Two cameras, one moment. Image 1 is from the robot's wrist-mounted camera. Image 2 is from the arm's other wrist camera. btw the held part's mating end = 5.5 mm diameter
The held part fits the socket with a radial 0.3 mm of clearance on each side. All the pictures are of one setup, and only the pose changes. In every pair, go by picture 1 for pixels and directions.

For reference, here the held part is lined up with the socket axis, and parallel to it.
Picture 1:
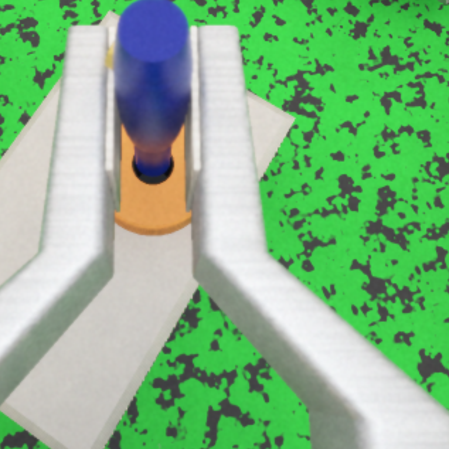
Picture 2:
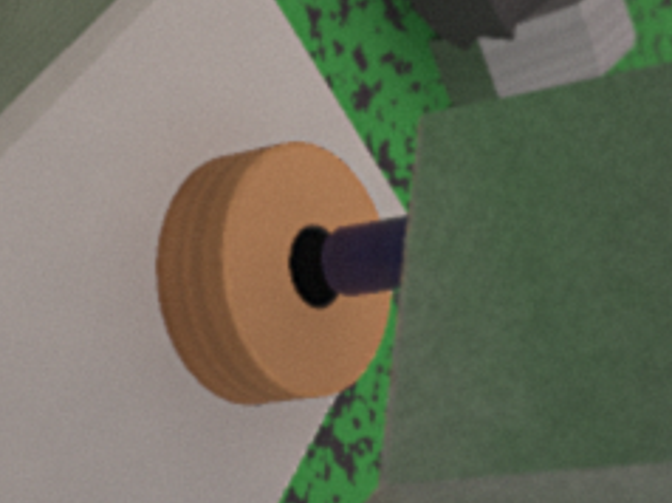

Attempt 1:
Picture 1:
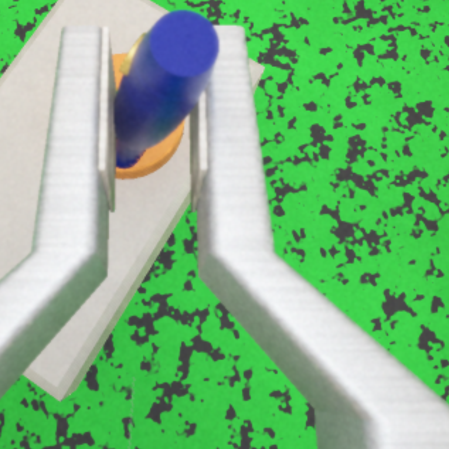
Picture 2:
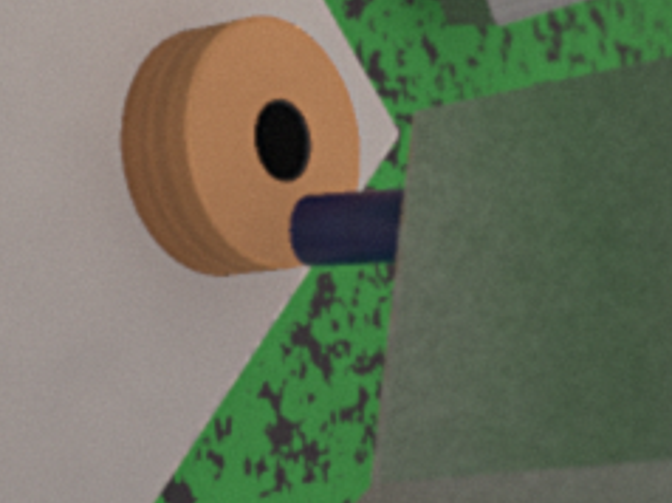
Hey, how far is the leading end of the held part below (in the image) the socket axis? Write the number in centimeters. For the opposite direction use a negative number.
+0.77

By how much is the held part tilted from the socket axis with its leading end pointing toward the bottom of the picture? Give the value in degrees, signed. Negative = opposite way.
0
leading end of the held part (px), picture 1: (123, 151)
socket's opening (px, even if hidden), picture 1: (124, 110)

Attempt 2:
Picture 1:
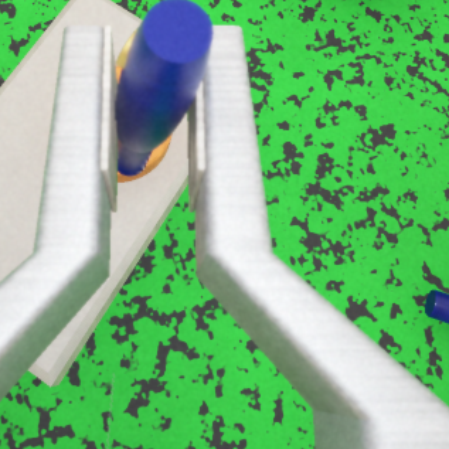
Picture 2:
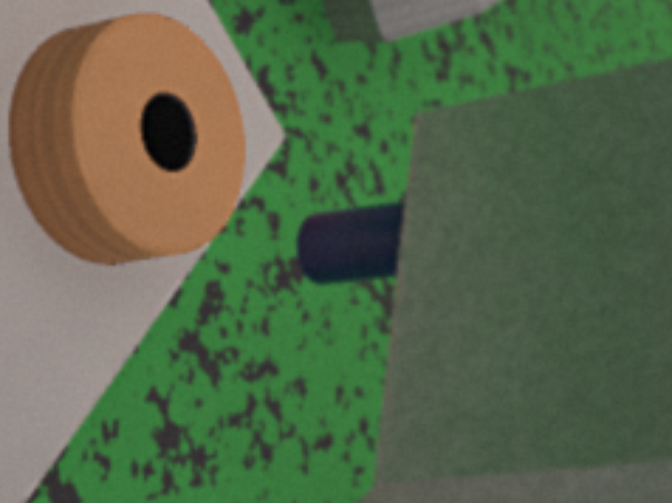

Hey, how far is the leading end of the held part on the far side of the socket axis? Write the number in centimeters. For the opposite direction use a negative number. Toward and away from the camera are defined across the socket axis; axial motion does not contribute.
-1.11
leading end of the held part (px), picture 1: (129, 159)
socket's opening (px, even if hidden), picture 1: (118, 117)
